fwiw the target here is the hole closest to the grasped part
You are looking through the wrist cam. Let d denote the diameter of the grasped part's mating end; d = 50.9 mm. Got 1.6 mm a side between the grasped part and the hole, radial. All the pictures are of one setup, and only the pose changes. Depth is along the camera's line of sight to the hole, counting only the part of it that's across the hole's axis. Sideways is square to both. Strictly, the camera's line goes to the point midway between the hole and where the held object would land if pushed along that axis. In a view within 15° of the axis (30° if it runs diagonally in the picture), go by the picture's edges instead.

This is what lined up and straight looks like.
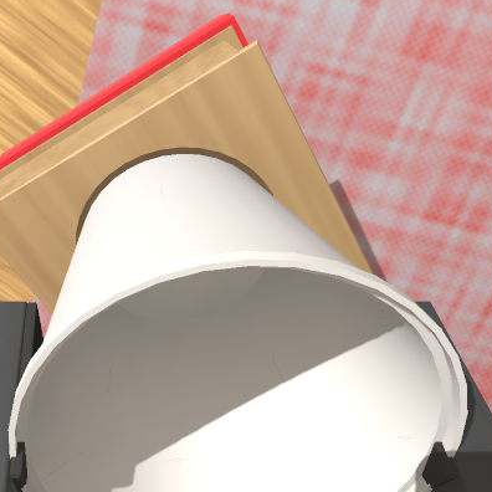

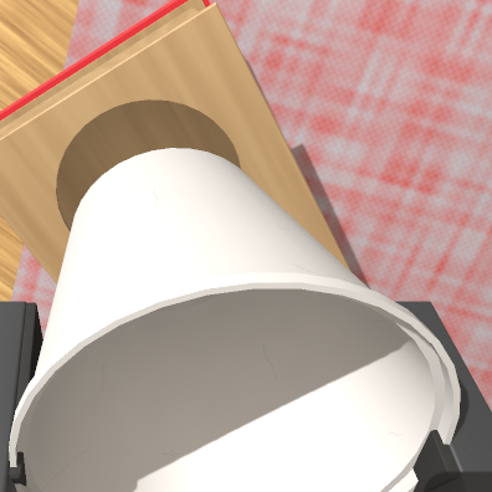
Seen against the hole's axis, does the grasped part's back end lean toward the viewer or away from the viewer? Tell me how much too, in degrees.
4° away

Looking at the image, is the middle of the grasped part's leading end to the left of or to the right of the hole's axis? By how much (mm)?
2.5 mm right

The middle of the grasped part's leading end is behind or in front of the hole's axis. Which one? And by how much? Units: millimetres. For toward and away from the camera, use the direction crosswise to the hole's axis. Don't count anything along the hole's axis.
5.0 mm behind

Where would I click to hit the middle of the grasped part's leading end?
(168,237)

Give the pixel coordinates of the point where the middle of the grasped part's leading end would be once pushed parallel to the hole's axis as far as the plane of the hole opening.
(160,204)

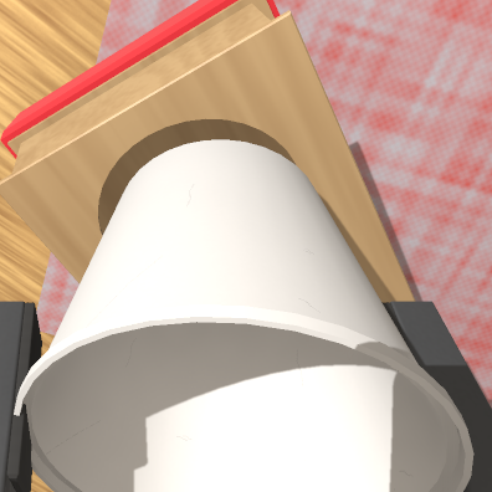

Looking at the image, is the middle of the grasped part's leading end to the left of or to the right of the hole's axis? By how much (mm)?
3.1 mm right

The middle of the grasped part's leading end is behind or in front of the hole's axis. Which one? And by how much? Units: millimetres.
1.2 mm behind

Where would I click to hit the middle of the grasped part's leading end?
(216,226)

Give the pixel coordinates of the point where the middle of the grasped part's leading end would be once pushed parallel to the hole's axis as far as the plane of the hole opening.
(211,212)

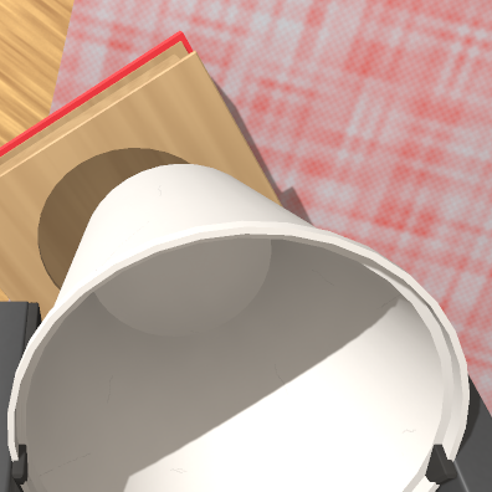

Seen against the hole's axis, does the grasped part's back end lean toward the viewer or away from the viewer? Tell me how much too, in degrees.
2° toward

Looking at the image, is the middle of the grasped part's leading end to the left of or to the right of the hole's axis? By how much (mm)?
10.9 mm right

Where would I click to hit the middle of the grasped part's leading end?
(177,255)

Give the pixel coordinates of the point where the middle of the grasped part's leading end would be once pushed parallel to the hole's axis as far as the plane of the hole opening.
(172,239)

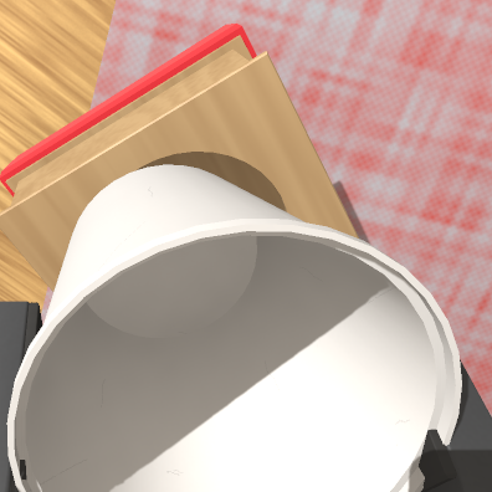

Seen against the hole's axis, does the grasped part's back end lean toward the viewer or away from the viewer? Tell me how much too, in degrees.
5° toward

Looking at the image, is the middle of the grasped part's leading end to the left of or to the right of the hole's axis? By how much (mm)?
7.6 mm left

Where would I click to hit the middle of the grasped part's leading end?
(164,257)

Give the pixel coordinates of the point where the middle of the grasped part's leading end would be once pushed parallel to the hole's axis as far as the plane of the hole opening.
(161,244)

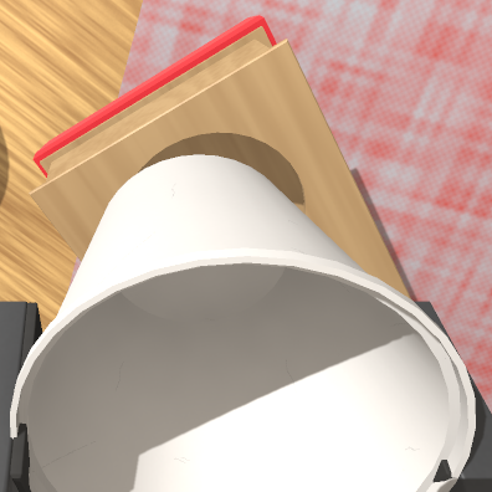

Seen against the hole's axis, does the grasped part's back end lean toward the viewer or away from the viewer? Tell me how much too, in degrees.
1° toward

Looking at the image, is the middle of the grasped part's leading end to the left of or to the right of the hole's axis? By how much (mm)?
6.8 mm left

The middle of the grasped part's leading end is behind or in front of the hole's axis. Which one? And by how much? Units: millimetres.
4.7 mm in front

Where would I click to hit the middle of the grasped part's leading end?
(194,245)

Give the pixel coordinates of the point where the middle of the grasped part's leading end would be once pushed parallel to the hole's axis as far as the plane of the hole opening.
(185,213)

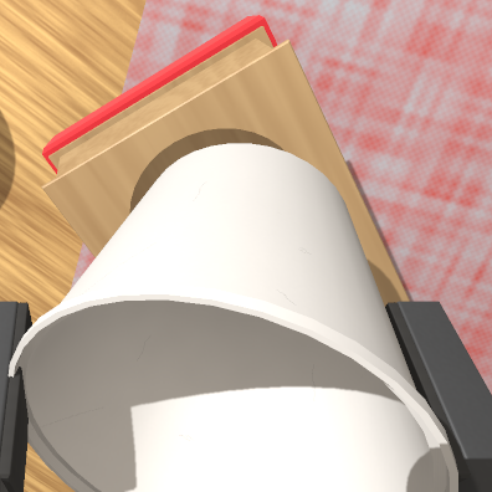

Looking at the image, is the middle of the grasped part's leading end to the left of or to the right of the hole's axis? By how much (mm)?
3.7 mm right

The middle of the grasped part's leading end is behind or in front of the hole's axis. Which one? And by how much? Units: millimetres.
8.0 mm in front

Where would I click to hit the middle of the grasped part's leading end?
(241,232)

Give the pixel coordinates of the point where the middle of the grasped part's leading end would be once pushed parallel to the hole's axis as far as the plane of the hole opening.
(218,185)

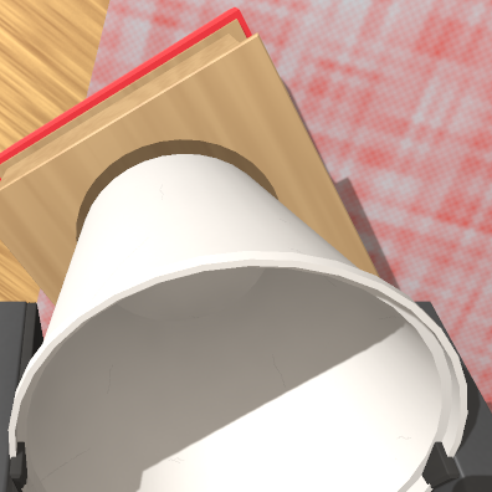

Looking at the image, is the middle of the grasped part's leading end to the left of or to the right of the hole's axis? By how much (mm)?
0.3 mm left

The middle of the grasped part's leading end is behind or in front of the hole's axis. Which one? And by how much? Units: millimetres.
1.5 mm behind

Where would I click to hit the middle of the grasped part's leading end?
(178,244)

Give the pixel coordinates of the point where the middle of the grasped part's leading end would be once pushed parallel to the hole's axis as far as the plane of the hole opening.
(177,241)
